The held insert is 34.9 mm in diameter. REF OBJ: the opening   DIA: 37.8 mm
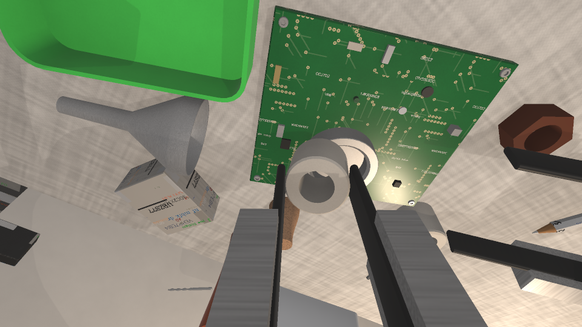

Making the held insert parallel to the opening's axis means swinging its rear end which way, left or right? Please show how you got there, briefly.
Leading end at (319, 164)
30 mm back along its center line: (316, 186)
If it were straight, that would be at (322, 199)
The difference has a component of 4.1 px left
At about 1.86 px/mm, that's 4.1 / 1.86 = 2.2 mm
Its rear end leans asin(2.2 / 30) = 4° that way, so its leading end points right
Answer: Right
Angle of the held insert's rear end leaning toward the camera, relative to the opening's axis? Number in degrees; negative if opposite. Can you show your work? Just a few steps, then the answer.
Leading end at (319, 164)
30 mm back along its center line: (316, 186)
If it were straight, that would be at (322, 199)
The difference has a component of 11.5 px toward the camera
At about 1.31 px/mm, that's 11.5 / 1.31 = 8.8 mm
Its rear end leans asin(8.8 / 30) = 17° that way, so its leading end points away from the camera
Answer: 17
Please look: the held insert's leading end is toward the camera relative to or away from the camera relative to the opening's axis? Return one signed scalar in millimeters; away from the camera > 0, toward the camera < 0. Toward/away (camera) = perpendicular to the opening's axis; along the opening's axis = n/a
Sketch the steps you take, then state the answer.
Leading end at (319, 164), opening at (339, 169)
Gap along the axis ≈ 10.1 mm
Pushed straight in, it lands at (318, 154)
Its miss has a component of 17.9 px toward the camera
Scale that way ≈ 1.14 px/mm
Offset = 17.9 / 1.14 = 15.7 mm
Answer: -15.7
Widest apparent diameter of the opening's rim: 55 px
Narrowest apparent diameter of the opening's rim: 41 px
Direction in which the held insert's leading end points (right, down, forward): [0.15, -0.39, 0.91]
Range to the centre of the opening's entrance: 18.8 cm
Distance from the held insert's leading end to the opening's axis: 20.1 mm
